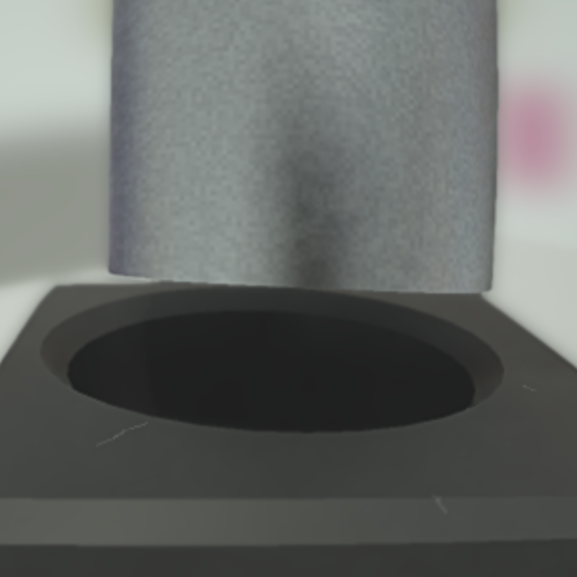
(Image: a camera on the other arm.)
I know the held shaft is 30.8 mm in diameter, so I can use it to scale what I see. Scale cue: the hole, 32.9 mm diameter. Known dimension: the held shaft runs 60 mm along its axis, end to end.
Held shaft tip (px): [300, 277]
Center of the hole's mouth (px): [273, 339]
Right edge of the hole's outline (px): [474, 352]
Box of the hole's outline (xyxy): [66, 291, 478, 418]
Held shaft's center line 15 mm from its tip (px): [304, 92]
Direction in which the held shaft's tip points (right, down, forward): [-0.02, 0.96, 0.27]
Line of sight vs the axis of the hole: 73°
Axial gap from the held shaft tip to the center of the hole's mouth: 5 mm
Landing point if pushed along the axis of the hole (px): [297, 334]
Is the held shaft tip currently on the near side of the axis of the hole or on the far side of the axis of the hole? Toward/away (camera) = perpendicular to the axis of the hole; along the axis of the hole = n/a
Far side
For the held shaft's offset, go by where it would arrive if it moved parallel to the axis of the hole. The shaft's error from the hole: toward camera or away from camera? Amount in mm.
Away from camera, 2 mm.
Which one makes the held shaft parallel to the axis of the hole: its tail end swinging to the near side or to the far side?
Near side
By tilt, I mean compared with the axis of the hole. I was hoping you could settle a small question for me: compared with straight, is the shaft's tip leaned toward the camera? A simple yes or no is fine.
Yes
